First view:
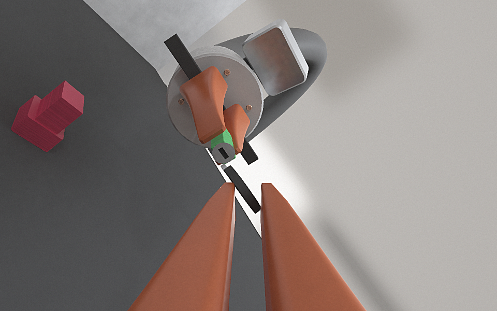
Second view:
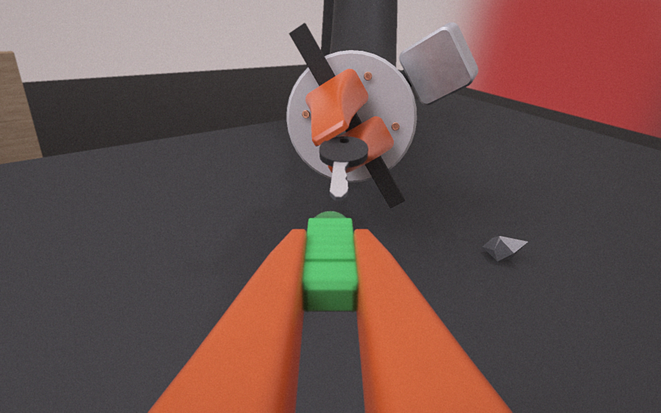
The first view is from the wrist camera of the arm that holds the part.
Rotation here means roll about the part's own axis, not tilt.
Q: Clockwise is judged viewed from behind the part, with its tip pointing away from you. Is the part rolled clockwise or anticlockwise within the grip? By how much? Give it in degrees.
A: Anticlockwise, 33°
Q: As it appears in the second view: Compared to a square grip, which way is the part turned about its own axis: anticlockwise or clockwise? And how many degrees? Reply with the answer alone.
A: Clockwise, 33°
